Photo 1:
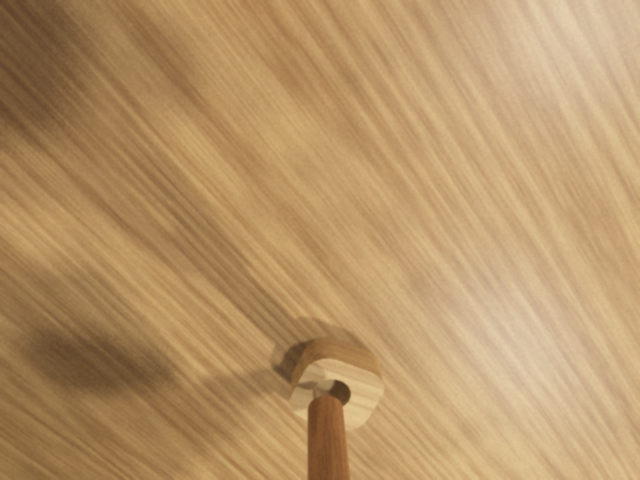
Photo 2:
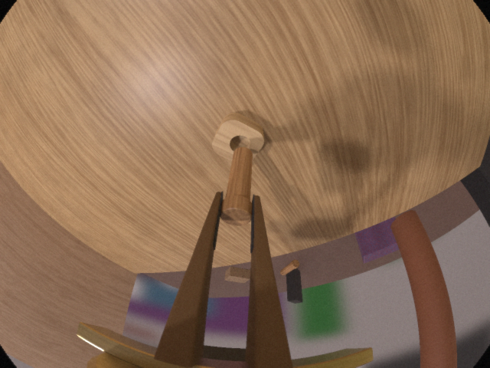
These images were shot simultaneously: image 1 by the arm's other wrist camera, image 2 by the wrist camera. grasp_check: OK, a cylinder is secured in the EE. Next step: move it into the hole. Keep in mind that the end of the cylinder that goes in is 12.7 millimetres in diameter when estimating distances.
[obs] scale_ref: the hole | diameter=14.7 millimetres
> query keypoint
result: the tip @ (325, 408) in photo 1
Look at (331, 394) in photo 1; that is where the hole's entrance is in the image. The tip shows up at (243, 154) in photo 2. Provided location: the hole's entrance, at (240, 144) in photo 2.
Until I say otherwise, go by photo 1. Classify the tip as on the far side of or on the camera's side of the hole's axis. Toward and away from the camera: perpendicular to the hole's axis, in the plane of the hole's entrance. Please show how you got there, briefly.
Photo 1: tip at (325, 408), hole at (331, 394)
Photo 2: tip at (243, 154), hole at (240, 144)
Let g be the gap along the axis, d the offset away from photo 1's camera, and s the offset to the right in photo 1
s ≈ -2.5 mm
In photo 1 it looks 4.6 mm out along the axis: 0.68 g + 0.74 d + 0.01 s = 4.6
In photo 2 it looks 6.1 mm out along the axis: 0.52 g - 0.85 d + 0.05 s = 6.1
Solving: g = 8.9 mm, d = -1.9 mm
=> camera's side
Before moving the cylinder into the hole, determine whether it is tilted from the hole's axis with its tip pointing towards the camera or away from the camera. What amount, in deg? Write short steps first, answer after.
If it were straight, the cylinder would be seen about 44° from end-on
It's seen about 42° from end-on
Its rear end leans 44 - 42 = 2° towards the camera, so its tip points away from the camera
=> away, 2°
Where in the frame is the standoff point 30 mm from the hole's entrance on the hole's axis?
(334, 462)
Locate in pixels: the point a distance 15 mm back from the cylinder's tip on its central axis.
(327, 441)
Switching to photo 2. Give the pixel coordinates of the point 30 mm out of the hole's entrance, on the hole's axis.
(236, 172)
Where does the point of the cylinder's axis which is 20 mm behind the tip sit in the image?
(240, 175)
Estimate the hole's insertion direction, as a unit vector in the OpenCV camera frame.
[0.04, -0.69, 0.72]
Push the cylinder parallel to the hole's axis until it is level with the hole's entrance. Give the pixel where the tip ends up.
(243, 147)
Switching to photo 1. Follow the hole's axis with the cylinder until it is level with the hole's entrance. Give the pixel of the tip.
(324, 391)
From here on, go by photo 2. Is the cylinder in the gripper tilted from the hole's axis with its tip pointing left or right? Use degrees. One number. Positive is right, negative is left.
1
